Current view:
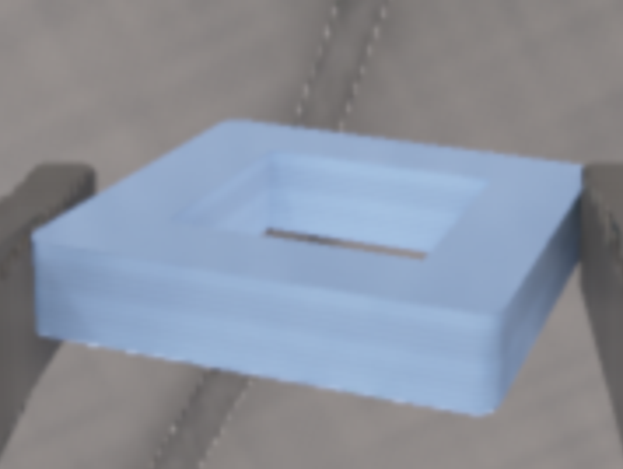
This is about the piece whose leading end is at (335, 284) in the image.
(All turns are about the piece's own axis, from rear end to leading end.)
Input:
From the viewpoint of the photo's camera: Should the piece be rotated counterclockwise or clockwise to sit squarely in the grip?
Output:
Counterclockwise
